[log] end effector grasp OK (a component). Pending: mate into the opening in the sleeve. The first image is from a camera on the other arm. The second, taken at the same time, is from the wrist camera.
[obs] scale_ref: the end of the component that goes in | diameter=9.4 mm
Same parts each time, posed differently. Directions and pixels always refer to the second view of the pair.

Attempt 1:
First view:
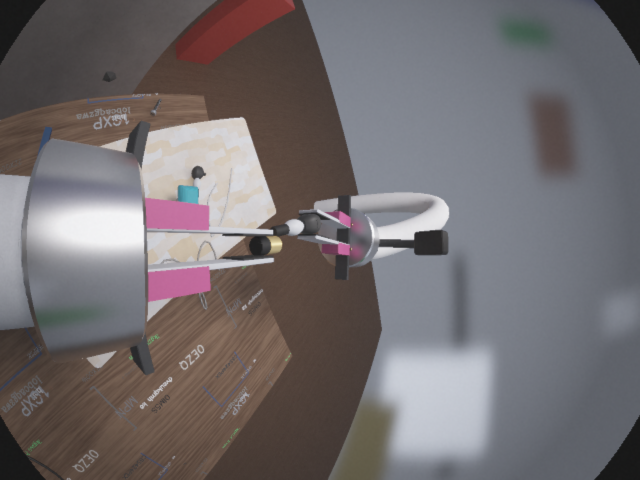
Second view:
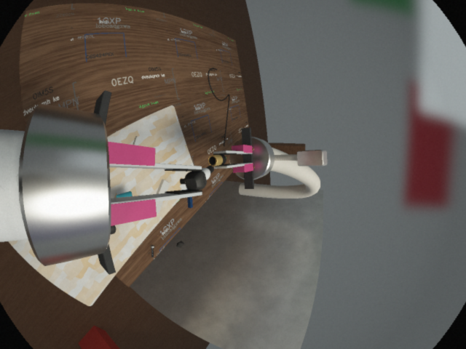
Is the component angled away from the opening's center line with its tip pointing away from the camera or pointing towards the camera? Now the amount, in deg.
Away, 12°
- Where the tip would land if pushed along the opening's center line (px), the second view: (211, 168)
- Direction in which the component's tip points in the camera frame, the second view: [0.22, -0.30, 0.93]

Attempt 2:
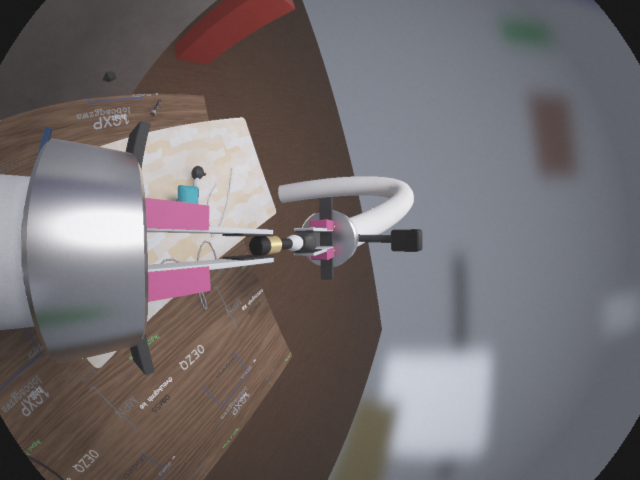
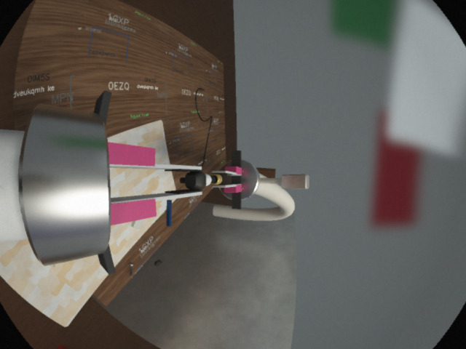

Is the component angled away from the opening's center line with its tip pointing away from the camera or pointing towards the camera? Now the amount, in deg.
0°
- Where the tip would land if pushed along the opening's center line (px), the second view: (213, 179)
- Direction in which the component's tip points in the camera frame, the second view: [0.27, 0.00, 0.96]

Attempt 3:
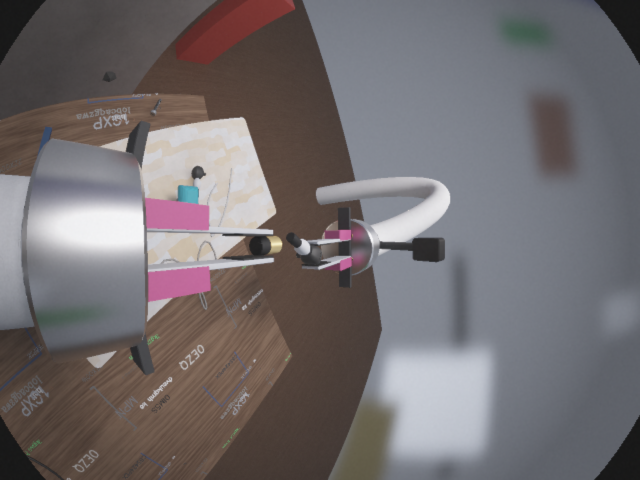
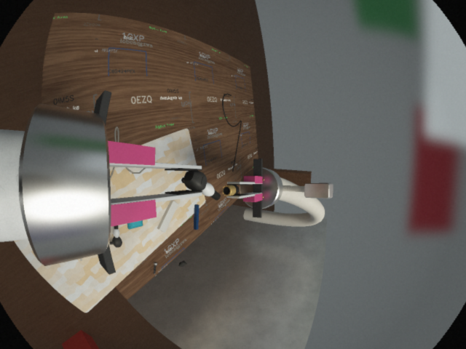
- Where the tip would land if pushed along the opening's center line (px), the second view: (226, 195)
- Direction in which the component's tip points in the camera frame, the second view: [0.44, 0.47, 0.77]

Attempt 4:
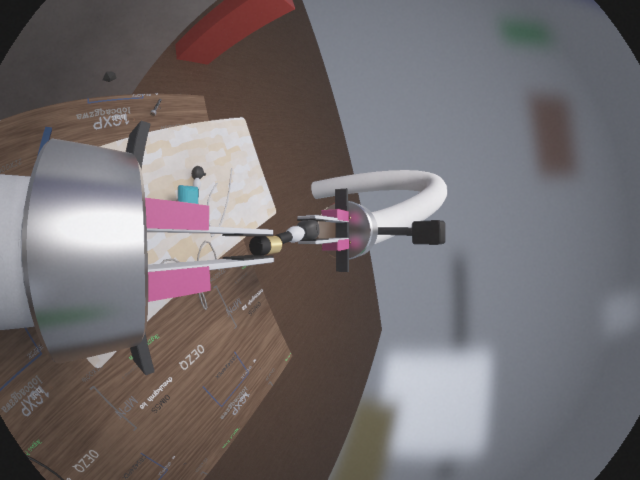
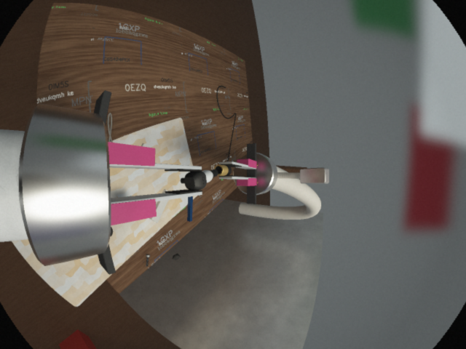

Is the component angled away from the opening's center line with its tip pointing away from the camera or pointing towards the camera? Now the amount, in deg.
Away, 7°
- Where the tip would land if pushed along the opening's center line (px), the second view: (217, 172)
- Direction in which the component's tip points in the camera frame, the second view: [0.35, -0.19, 0.92]

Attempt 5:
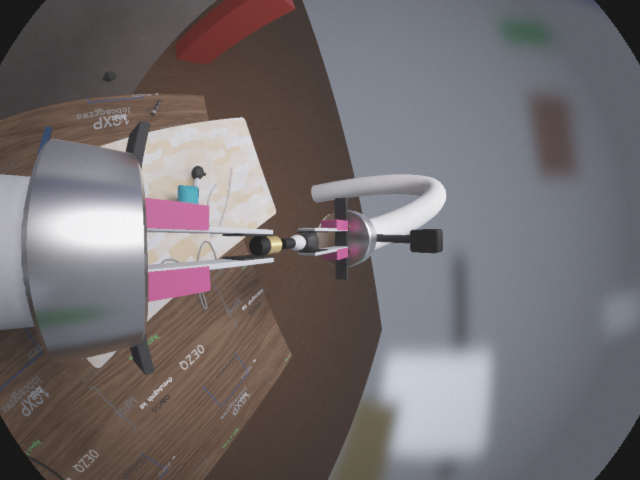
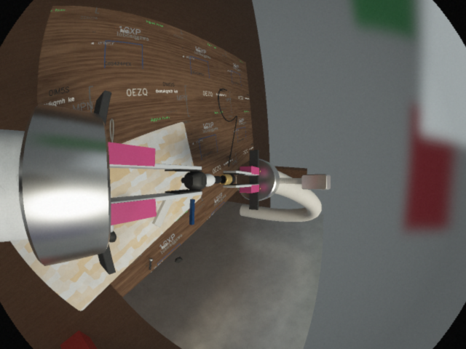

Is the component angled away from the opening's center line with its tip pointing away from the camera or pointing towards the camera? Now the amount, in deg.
0°
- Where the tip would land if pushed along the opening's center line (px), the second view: (222, 179)
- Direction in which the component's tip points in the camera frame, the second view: [0.46, 0.00, 0.89]
